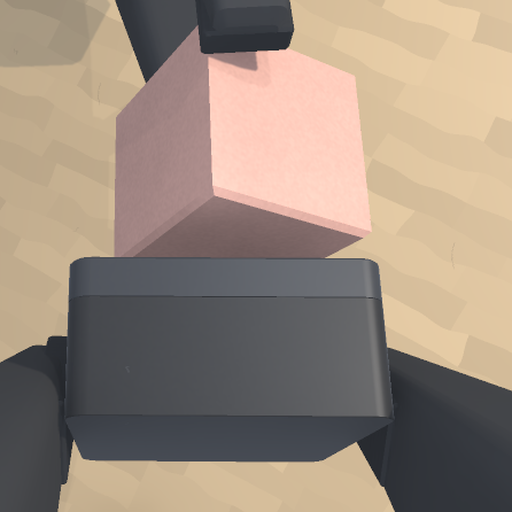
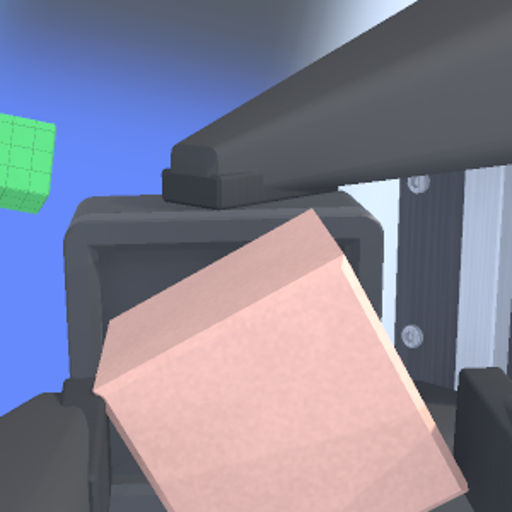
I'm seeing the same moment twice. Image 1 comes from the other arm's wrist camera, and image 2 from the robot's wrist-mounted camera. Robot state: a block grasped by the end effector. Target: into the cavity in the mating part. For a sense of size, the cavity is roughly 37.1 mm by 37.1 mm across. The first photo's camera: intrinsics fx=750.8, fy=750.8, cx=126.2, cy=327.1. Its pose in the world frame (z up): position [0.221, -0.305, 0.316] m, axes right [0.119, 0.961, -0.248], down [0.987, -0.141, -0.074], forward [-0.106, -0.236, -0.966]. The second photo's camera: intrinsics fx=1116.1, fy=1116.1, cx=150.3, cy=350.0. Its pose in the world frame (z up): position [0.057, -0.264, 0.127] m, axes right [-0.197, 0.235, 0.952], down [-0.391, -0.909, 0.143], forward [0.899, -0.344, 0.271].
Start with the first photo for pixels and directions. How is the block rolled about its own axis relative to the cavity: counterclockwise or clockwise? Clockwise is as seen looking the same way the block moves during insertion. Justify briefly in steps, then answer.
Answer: Across its leading end, its midline runs from (163, 234) to (303, 269)
Matched to the cavity, that would run from (151, 252) to (322, 253)
So it's rolled about 28° counterclockwise
=> Counterclockwise
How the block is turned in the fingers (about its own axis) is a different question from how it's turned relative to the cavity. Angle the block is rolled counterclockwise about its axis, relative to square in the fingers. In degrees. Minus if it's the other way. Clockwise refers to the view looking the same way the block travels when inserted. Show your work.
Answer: Across its leading end, its midline runs from (163, 234) to (303, 269)
Square in the fingers, that would run from (151, 252) to (322, 253)
So it's rolled about 28° counterclockwise
=> 28
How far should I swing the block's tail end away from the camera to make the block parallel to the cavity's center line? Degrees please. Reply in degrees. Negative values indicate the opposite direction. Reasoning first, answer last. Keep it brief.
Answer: Leading end at (236, 252)
30 mm back along its center line: (230, 106)
If it were straight, that would be at (231, 104)
The difference has a component of 1.9 px farther from the camera
At about 3.09 px/mm, that's 1.9 / 3.09 = 0.6 mm
Its tail end leans asin(0.6 / 30) = 1° that way, so its leading end points closer to the camera
=> -1
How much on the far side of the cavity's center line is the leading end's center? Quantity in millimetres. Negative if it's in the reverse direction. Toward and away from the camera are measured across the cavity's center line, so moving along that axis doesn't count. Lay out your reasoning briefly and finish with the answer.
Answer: The first photo: leading end at (236, 252), cavity at (210, 308)
The second photo: leading end at (263, 359), cavity at (224, 371)
Let g be the gap along the axis, d the offset away from the first photo's camera, and s the offset to the right in the first photo
s ≈ 5.0 mm
In the first photo it looks 9.6 mm out along the axis: 0.95 g - 0.33 d + 0.01 s = 9.6
In the second photo it looks 5.8 mm across the axis (right is positive): -0.96 d + 0.29 s = 5.8
Solving: g = 8.5 mm, d = -4.5 mm
=> -4.5
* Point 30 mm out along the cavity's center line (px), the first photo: (206, 159)
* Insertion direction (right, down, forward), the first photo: [-0.01, 0.95, -0.30]
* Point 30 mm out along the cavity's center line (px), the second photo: (238, 443)
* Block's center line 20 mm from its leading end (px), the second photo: (275, 406)
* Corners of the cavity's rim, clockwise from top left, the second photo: (96, 254), (350, 247), (345, 482), (106, 488)
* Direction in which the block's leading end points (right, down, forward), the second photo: [0.03, -0.28, 0.96]
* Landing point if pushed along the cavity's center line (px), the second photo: (258, 342)
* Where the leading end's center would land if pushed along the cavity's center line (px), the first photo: (238, 298)
